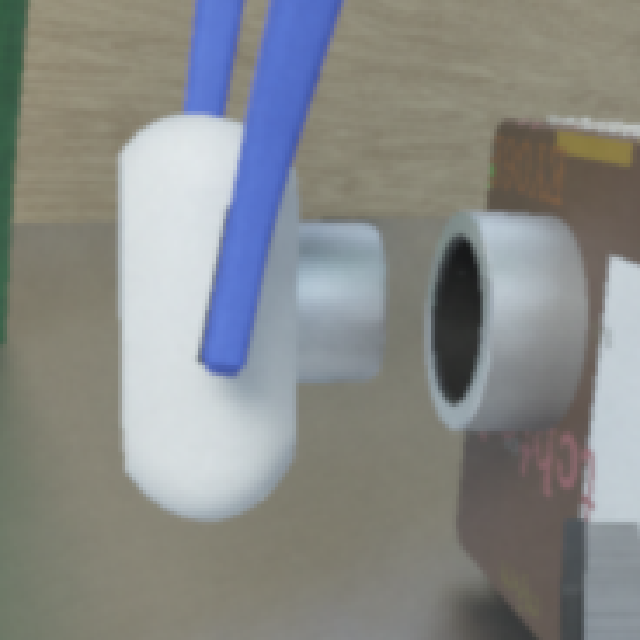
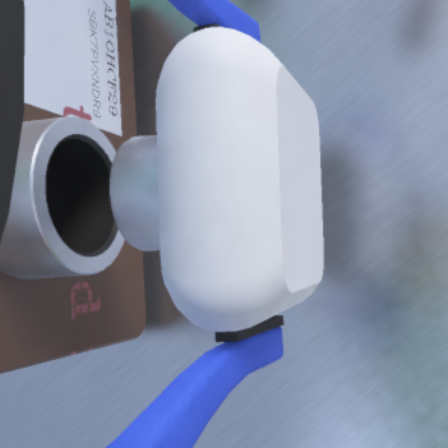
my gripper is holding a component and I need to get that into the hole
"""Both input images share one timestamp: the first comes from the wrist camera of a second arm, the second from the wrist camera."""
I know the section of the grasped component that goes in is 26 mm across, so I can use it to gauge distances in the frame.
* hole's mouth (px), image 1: (455, 319)
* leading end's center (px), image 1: (371, 301)
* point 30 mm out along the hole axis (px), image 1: (274, 312)
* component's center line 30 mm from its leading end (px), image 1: (180, 302)
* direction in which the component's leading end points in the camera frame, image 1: [0.93, -0.01, 0.35]
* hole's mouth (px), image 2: (87, 195)
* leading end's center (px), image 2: (138, 194)
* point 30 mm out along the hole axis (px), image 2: (207, 184)
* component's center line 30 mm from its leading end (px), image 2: (266, 187)
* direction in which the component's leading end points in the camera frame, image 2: [-0.99, 0.04, 0.10]
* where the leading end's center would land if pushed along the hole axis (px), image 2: (81, 199)
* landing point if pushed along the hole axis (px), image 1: (455, 305)

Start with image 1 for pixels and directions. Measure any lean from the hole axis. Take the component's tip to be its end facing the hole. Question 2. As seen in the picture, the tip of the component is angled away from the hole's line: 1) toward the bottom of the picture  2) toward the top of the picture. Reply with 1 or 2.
2

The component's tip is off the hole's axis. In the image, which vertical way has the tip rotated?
Up

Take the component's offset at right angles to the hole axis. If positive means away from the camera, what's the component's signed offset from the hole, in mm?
+0.7 mm

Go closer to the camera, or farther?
Closer.

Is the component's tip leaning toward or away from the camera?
It's leaning toward the camera.

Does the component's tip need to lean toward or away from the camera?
It needs to lean away from the camera.
